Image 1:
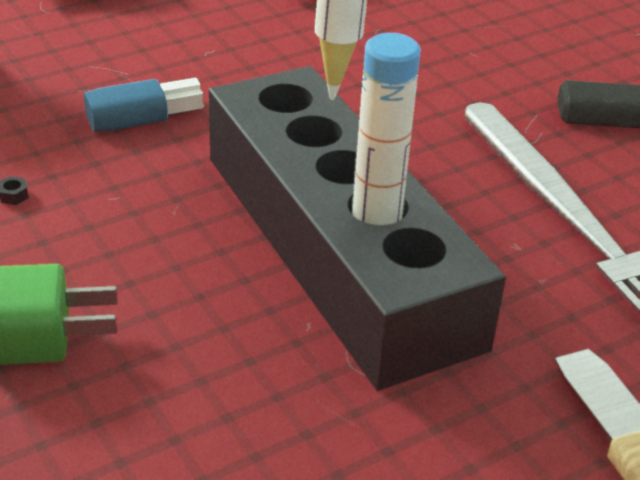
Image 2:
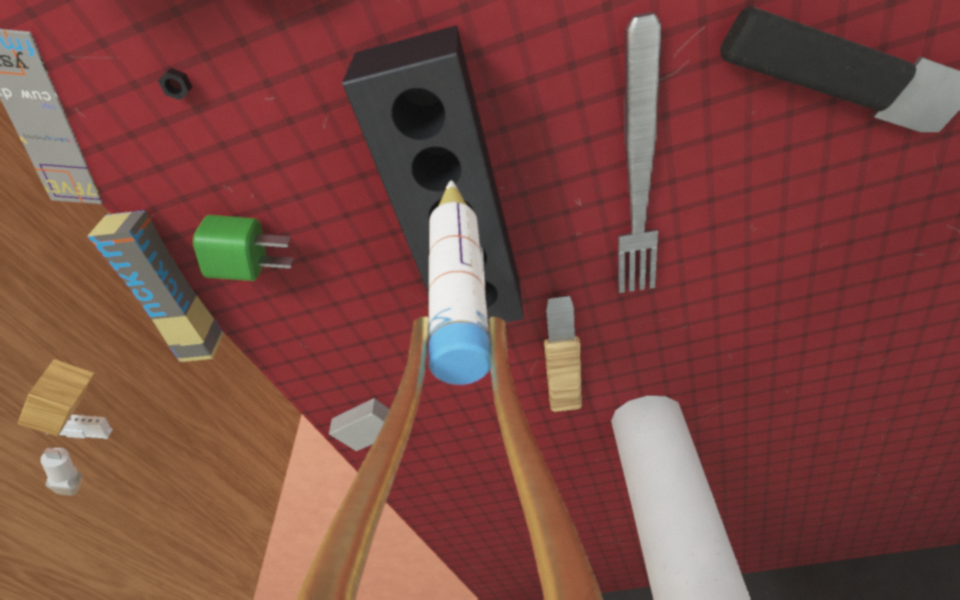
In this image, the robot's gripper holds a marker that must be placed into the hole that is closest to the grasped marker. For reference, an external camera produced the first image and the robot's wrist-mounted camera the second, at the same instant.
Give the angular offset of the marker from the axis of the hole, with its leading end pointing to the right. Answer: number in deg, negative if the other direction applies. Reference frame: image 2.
-2
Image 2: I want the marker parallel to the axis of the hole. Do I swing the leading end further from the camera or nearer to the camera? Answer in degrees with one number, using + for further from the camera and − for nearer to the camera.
0
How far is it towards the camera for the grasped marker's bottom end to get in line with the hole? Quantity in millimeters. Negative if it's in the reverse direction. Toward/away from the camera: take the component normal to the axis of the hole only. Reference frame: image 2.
-1.4
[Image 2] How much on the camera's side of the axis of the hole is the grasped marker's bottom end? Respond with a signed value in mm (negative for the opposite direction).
1.4
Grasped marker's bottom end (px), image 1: [332, 98]
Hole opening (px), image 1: [314, 131]
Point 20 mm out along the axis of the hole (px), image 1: [316, 80]
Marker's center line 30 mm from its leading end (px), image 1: [340, 18]
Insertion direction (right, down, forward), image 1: [-0.04, 0.77, 0.64]
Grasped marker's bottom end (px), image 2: [451, 183]
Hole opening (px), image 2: [436, 169]
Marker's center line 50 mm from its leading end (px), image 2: [455, 270]
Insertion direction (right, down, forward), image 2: [-0.02, -0.67, 0.74]
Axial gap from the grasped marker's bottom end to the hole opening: 11.7 mm
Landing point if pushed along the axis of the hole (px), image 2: [451, 167]
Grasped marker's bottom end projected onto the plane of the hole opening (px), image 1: [330, 127]
